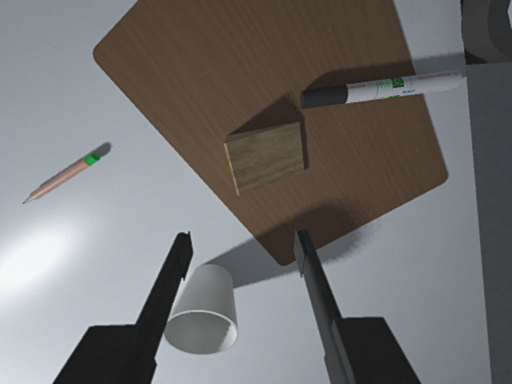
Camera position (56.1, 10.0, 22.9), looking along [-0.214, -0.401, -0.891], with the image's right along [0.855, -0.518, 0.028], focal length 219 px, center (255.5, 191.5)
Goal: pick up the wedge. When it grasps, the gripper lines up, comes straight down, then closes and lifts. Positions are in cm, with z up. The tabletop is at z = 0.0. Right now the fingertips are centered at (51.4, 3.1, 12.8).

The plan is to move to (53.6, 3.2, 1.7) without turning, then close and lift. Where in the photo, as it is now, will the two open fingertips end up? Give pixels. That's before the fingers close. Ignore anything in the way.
(234, 159) and (293, 158)

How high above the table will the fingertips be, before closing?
1.7 cm

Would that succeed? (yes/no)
no

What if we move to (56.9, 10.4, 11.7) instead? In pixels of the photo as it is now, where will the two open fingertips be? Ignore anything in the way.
(191, 61) and (328, 60)

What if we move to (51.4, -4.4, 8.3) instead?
(256, 265) and (322, 263)
